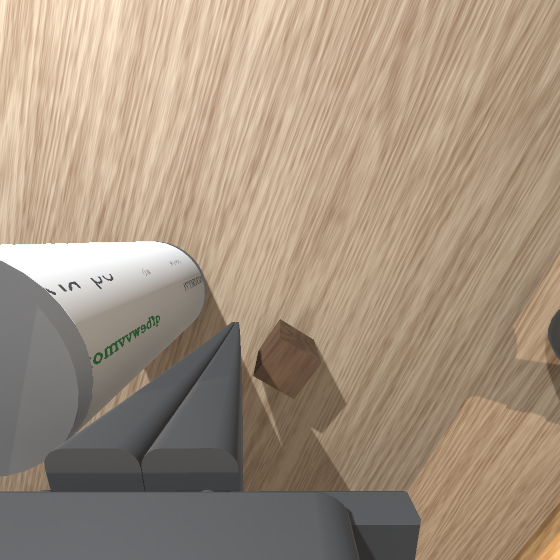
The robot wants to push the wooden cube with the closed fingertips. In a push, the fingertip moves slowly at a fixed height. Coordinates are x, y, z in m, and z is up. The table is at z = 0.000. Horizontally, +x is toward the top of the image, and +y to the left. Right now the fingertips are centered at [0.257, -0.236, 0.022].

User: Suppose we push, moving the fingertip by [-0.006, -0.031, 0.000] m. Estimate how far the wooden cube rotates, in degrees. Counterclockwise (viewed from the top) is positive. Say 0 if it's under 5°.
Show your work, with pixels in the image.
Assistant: The push goes from [236, 332] to [279, 340].
In the image, it goes mostly right.
The center of mass is at [286, 356].
The push's line passes above the center of mass.
Pushing right, above the center of mass, turns it clockwise.
Answer: -18
